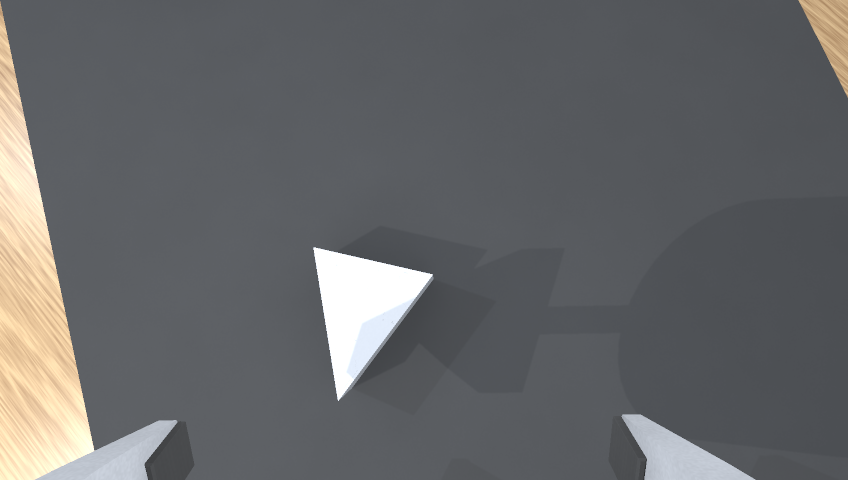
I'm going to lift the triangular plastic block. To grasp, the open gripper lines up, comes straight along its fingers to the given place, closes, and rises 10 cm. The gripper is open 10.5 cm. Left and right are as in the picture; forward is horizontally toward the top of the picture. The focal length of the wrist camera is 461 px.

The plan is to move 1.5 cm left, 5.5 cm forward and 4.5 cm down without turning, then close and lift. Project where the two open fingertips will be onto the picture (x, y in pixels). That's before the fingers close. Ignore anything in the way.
[226, 249] and [513, 243]

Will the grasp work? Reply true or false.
false

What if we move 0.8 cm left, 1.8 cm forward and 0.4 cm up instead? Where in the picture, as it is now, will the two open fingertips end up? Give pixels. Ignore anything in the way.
[156, 369] and [577, 362]

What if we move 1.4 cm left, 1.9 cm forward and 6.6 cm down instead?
[246, 344] and [509, 340]
